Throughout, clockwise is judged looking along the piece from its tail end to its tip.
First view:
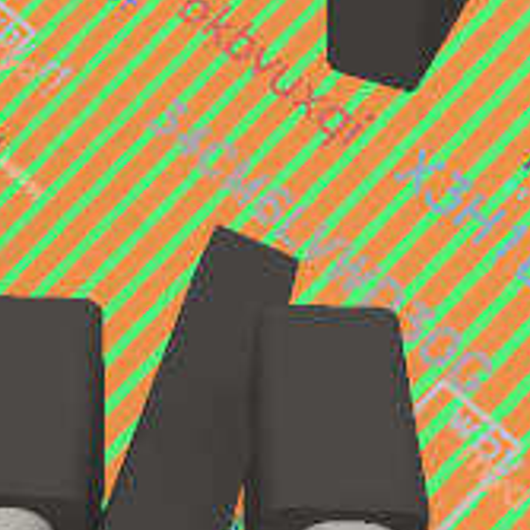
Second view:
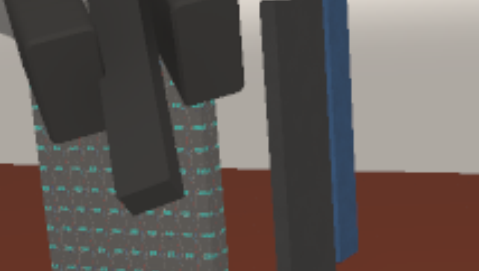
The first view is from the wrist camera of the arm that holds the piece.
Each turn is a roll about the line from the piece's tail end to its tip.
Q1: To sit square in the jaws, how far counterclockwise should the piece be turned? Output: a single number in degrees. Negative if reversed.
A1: 19
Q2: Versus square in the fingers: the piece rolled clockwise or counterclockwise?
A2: clockwise
